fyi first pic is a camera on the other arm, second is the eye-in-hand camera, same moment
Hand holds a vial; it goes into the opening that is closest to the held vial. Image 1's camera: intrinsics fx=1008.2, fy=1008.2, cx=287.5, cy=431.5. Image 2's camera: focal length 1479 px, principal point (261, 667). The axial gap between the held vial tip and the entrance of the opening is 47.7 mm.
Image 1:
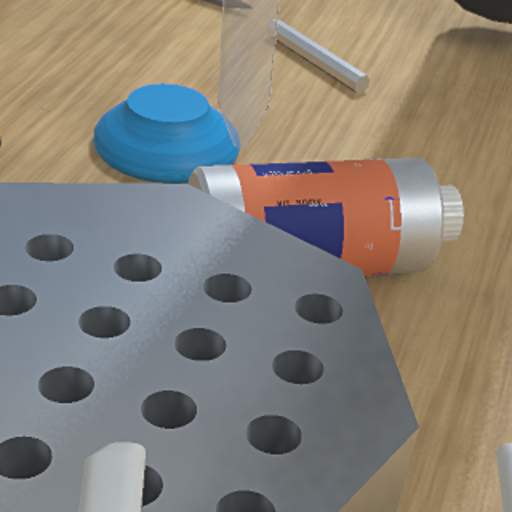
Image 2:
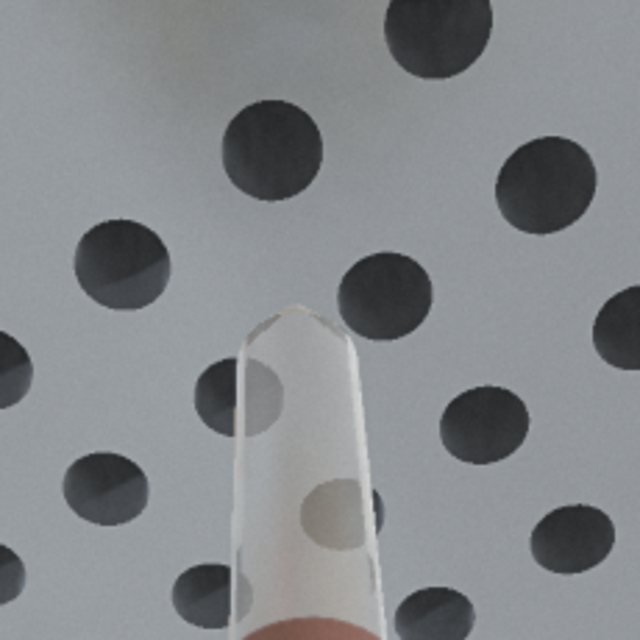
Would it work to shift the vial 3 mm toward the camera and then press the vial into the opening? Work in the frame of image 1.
No. That move goes the wrong way. Move the vial 3 mm away from the camera. Then slide it straight in.
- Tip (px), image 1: (240, 144)
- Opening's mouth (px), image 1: (227, 287)
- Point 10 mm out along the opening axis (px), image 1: (229, 259)
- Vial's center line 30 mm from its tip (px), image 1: (249, 30)
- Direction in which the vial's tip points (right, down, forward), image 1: [-0.10, 0.71, 0.69]
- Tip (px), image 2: (295, 317)
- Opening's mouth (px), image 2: (272, 151)
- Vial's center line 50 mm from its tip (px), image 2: (305, 574)
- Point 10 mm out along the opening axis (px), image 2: (272, 179)
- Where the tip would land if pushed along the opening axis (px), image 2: (289, 162)
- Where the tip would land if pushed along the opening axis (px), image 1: (228, 293)
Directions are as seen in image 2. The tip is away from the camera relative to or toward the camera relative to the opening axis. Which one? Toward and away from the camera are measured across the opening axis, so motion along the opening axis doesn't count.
Away
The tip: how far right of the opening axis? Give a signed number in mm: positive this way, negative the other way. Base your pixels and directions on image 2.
2
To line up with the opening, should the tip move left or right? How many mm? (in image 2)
Left, 2 mm
